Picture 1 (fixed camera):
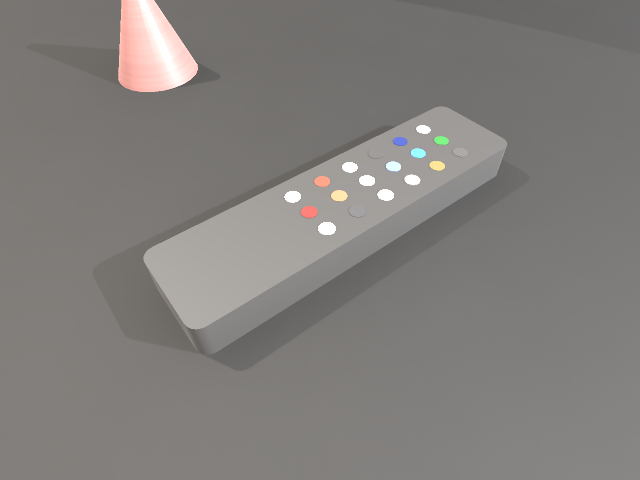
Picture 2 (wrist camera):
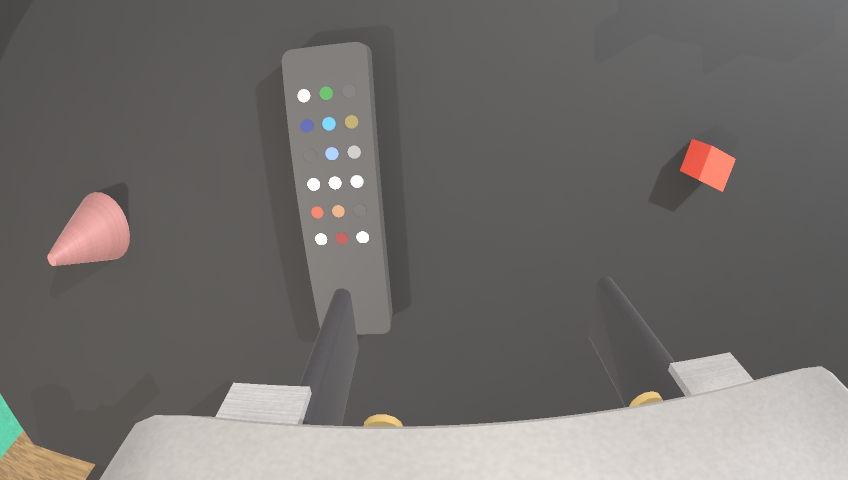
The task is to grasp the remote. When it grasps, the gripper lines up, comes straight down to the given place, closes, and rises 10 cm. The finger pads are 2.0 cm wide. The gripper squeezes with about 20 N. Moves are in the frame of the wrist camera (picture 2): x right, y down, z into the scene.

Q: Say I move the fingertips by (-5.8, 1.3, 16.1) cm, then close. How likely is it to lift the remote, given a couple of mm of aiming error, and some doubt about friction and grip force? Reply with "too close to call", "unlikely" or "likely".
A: likely

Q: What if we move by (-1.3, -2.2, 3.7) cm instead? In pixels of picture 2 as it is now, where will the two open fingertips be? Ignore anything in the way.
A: (332, 235) and (514, 227)

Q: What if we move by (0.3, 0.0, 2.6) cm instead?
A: (376, 306) and (570, 297)

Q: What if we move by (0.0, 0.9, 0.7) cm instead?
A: (359, 351) and (581, 340)

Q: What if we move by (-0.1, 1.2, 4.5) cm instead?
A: (374, 330) and (542, 322)

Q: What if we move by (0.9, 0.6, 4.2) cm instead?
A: (400, 316) and (571, 308)

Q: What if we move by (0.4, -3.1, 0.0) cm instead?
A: (369, 196) and (606, 189)

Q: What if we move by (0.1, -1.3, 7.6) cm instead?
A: (384, 257) and (527, 251)
